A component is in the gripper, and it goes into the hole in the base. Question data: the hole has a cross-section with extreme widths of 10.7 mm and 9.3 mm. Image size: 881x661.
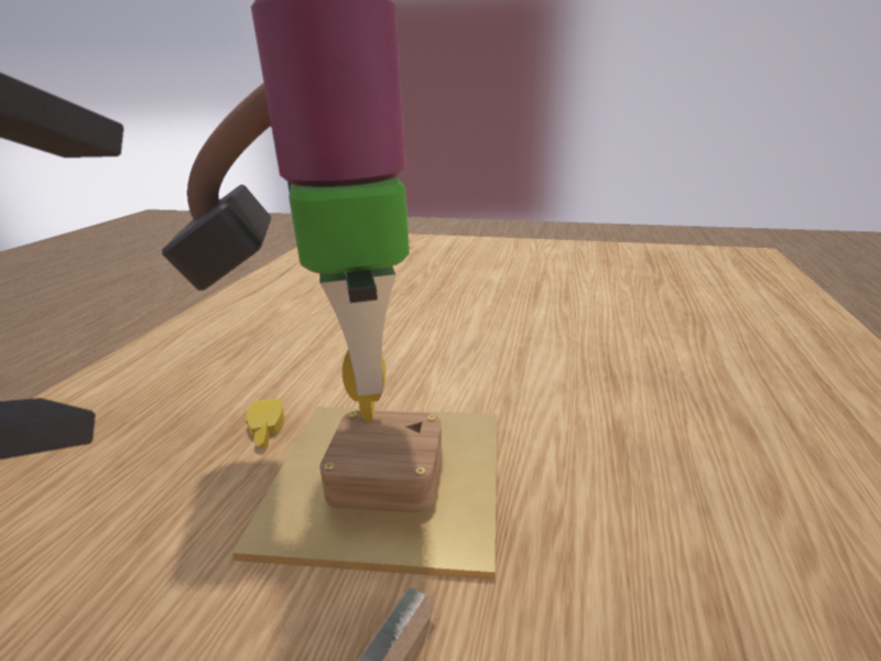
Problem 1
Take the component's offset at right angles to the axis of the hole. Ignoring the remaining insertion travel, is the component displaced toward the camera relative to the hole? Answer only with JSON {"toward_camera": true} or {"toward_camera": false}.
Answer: {"toward_camera": false}
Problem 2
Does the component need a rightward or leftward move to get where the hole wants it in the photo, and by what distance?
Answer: Rightward, 24 mm
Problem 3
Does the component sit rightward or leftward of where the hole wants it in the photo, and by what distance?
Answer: Leftward, 24 mm
